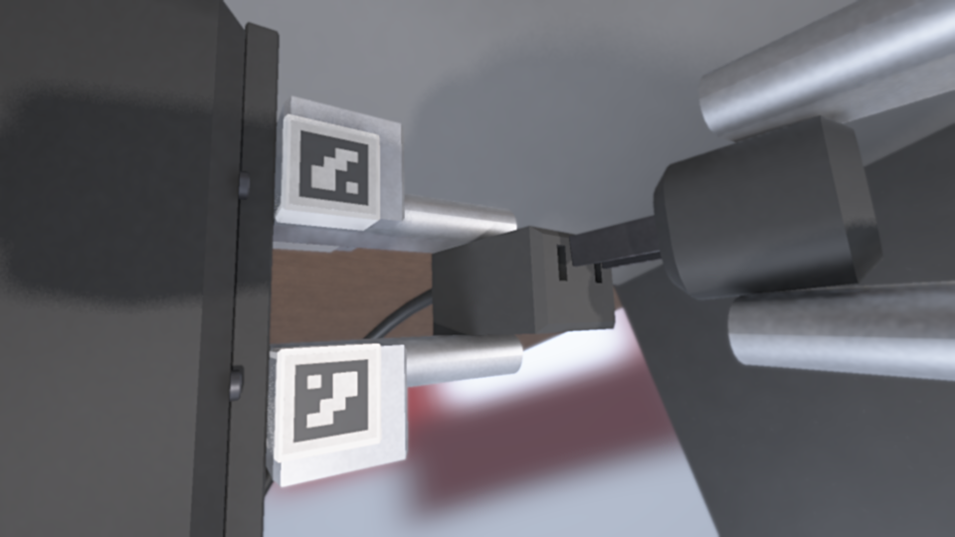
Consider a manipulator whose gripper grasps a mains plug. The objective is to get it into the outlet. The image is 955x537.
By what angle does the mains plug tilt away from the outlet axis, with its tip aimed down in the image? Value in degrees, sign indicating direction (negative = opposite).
1

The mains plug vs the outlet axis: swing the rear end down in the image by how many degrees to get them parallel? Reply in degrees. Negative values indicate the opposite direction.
1

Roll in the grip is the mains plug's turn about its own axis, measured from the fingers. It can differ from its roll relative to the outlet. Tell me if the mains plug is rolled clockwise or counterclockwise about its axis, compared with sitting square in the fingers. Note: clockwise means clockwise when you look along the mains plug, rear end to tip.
Clockwise

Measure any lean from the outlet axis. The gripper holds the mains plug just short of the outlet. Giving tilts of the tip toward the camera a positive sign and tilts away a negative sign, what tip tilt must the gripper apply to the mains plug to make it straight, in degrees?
-7°

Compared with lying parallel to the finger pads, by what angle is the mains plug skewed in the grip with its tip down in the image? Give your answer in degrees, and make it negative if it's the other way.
3

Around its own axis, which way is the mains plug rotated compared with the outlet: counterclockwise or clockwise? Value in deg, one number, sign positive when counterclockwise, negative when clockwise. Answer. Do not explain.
2

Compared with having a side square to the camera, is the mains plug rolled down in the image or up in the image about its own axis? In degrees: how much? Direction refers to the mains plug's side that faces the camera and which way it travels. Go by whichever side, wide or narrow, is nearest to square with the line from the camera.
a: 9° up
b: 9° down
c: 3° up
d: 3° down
a

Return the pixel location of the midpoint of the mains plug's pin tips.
(587, 253)

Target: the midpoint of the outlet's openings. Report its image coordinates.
(580, 264)

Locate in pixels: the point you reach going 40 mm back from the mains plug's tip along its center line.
(829, 203)

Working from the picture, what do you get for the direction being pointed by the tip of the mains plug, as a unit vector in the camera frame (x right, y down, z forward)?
[-0.72, 0.16, 0.68]

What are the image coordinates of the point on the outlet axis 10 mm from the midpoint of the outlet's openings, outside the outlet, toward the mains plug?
(622, 257)

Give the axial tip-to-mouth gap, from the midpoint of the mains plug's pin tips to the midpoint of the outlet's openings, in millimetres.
2 mm

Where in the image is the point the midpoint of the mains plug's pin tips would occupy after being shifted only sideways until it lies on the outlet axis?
(589, 263)
